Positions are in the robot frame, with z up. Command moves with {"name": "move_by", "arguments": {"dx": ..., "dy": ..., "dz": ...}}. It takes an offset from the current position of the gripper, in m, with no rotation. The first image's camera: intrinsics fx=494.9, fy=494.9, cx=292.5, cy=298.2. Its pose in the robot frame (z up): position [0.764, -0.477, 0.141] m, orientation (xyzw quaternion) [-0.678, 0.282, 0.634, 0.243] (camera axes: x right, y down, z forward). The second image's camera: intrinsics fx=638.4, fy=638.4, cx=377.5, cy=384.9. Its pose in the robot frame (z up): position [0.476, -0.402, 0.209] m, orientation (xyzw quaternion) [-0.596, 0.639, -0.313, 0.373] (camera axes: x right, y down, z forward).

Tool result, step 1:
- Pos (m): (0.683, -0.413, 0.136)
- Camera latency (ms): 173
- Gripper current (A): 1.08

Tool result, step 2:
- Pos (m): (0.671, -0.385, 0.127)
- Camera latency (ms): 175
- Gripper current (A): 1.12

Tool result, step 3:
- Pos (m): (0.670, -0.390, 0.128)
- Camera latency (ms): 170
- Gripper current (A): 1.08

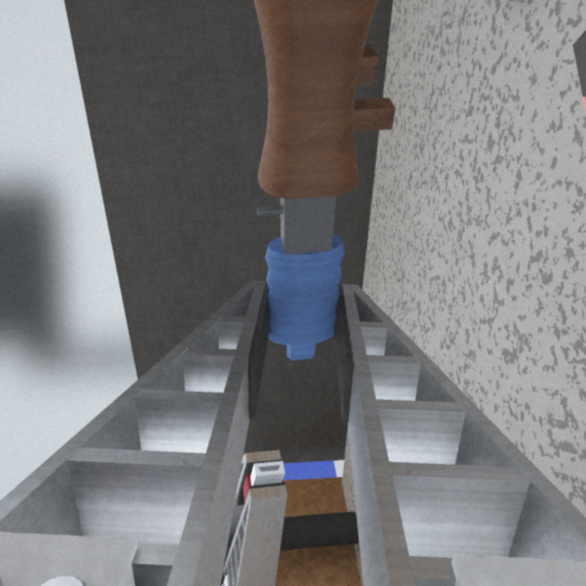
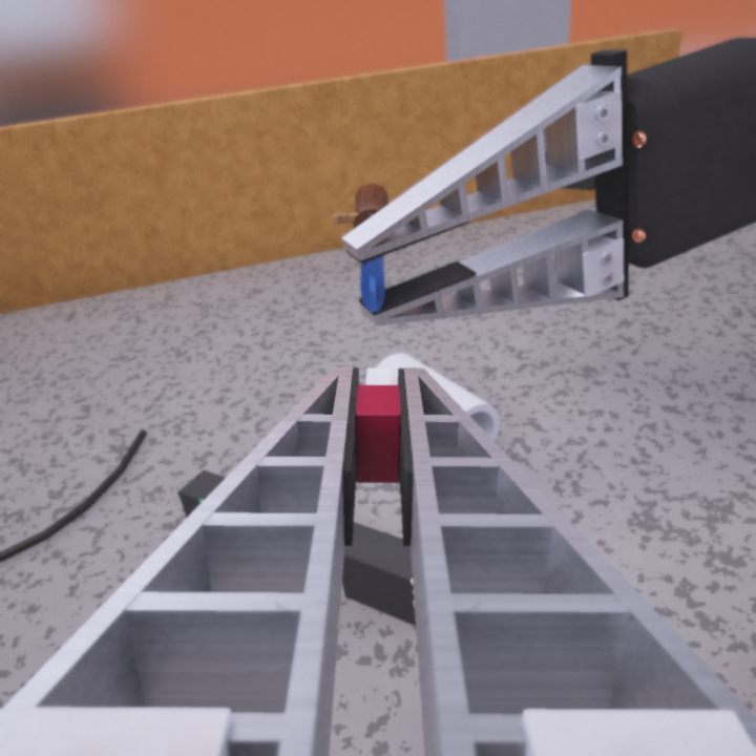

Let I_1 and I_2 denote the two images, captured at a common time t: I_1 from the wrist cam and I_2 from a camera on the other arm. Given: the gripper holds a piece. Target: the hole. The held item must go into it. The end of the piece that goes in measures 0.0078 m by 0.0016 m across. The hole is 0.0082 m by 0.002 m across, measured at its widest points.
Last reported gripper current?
1.08 A
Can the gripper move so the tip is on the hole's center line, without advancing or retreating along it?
{"name": "move_by", "arguments": {"dx": 0.000, "dy": -0.002, "dz": 0.000}}
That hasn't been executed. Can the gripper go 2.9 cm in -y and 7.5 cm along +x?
{"name": "move_by", "arguments": {"dx": 0.075, "dy": -0.029, "dz": 0.000}}
